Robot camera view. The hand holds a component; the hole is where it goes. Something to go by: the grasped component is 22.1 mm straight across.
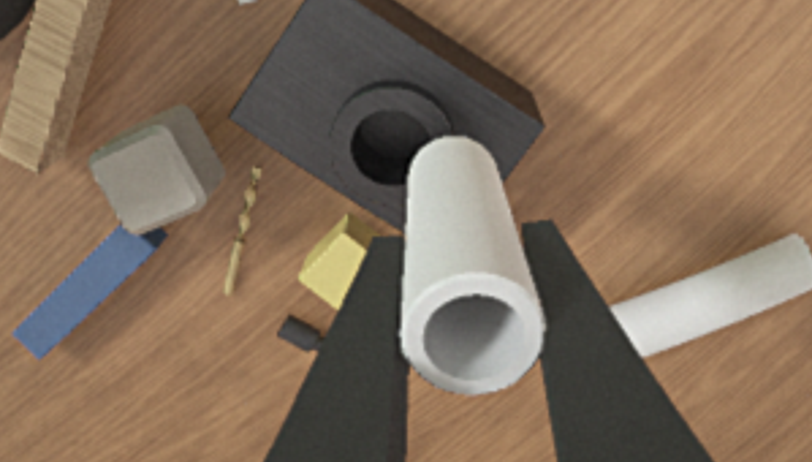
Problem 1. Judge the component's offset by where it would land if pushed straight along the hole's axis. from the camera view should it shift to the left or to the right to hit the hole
to the left

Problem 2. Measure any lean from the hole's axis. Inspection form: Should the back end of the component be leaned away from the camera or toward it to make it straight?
The back end should be leaned 4° away from the camera.

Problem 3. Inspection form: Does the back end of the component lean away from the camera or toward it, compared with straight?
The back end leans 4° toward the camera.
